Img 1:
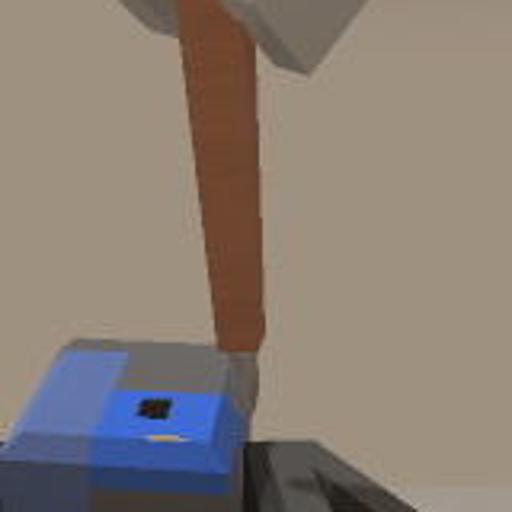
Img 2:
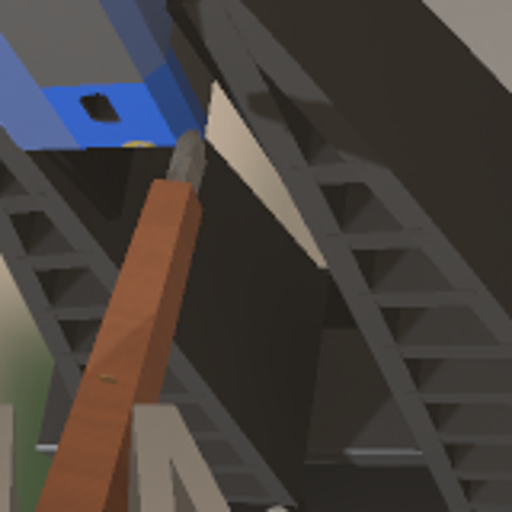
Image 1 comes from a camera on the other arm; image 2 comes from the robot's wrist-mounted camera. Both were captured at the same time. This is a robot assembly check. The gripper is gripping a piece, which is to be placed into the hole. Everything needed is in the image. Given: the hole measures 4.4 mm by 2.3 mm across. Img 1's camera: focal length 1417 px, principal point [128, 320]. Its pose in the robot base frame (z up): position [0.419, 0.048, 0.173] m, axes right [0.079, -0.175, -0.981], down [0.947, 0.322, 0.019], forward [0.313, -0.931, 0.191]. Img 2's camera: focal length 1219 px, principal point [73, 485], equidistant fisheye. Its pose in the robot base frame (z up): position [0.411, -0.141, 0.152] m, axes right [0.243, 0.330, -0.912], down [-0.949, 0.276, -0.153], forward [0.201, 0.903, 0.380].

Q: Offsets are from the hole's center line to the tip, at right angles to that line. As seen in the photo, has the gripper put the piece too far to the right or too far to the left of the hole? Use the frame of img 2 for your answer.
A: It has put it too far to the right.
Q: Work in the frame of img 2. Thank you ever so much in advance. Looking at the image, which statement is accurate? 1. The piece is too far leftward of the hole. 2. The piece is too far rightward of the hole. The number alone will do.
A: 2
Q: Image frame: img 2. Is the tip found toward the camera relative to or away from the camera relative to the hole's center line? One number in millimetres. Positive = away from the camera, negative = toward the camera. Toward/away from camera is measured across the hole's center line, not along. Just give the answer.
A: -0.4
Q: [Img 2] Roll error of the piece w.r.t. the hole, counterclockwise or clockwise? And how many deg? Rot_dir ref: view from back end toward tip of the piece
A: clockwise, 2.9 degrees
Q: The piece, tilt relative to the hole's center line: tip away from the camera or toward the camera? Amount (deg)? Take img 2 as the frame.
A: away, 0.3 degrees
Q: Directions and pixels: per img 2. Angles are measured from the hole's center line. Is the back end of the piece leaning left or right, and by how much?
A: Left, 6.1°
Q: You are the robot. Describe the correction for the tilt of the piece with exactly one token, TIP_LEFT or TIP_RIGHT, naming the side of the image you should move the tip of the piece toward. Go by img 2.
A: TIP_LEFT
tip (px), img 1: [247, 412]
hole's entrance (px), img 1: [154, 408]
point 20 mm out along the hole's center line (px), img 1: [154, 172]
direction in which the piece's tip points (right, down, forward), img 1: [0.09, 0.96, 0.27]
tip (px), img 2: [195, 137]
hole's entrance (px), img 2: [99, 109]
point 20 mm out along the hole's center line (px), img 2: [57, 323]
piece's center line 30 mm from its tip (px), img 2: [98, 468]
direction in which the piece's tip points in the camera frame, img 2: [0.28, -0.93, 0.23]
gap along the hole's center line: 1.3 mm
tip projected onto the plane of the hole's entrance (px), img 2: [197, 124]
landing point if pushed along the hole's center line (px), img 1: [246, 427]
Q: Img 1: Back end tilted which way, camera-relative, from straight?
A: Away from the camera.
